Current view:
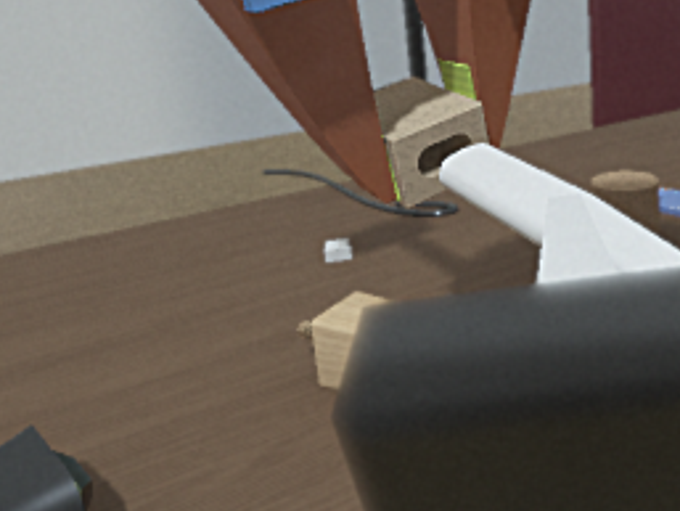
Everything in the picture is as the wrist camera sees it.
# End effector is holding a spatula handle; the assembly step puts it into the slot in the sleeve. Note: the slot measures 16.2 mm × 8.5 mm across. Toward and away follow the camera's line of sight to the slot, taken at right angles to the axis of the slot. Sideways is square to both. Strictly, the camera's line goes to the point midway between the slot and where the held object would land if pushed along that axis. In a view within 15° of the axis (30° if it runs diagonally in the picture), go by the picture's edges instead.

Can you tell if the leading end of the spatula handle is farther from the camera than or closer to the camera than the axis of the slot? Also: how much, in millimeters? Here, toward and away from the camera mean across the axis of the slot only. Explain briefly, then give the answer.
Leading end at (457, 161), slot at (445, 155)
Gap along the axis ≈ 13.6 mm
Pushed straight in, it lands at (428, 145)
Its miss has a component of 20.2 px closer to the camera
Scale that way ≈ 3.31 px/mm
Offset = 20.2 / 3.31 = 6.1 mm
Answer: closer, 6.1 mm

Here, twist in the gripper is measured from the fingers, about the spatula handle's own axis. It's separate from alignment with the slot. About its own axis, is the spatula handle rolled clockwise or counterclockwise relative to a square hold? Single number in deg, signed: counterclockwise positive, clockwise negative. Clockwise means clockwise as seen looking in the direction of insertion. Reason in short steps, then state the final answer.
Across its leading end, its midline runs from (442, 170) to (472, 152)
Square in the fingers, that would run from (441, 168) to (473, 154)
So it's rolled about 7° counterclockwise
Answer: 7

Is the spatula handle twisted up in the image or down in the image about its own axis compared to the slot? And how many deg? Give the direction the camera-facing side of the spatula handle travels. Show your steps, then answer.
Across its leading end, its midline runs from (442, 170) to (472, 152)
Matched to the slot, that would run from (441, 168) to (473, 154)
So it's rolled about 7° down in the image
Answer: down, 7 degrees

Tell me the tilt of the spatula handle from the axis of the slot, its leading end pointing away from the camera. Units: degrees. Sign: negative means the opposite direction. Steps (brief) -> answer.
Leading end at (457, 161)
50 mm back along its center line: (603, 240)
If it were straight, that would be at (608, 240)
The difference has a component of 4.2 px closer to the camera
At about 3.71 px/mm, that's 4.2 / 3.71 = 1.1 mm
Its rear end leans asin(1.1 / 50) = 1° that way, so its leading end points farther from the camera
Answer: 1

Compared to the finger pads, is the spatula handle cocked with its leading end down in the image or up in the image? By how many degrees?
down, 1 degree

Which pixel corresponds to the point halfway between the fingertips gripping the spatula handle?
(568, 225)
